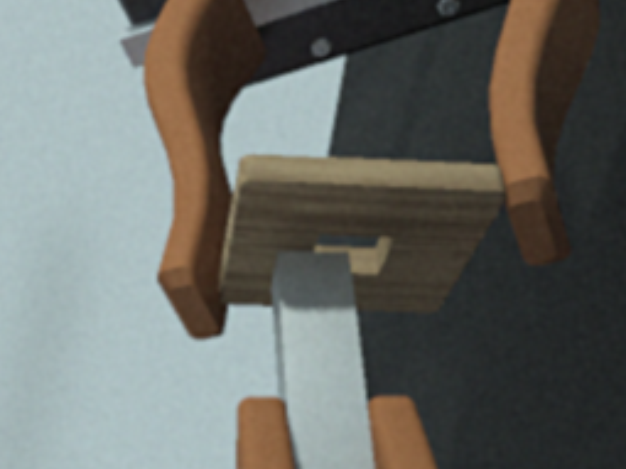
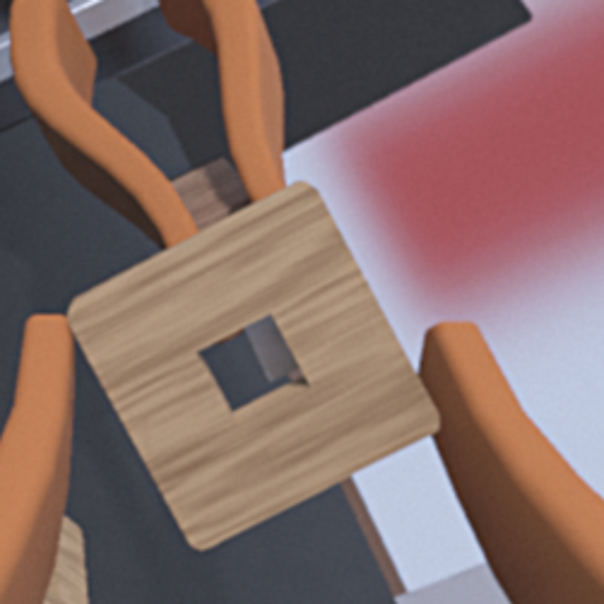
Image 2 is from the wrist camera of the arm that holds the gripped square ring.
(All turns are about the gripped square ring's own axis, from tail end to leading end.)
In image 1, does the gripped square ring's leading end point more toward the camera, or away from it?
Toward
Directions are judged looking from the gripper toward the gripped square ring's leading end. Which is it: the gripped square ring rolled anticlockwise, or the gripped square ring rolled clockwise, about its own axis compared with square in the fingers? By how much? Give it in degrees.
29° anticlockwise
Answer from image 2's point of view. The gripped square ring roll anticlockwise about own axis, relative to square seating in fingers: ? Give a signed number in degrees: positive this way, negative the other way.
29
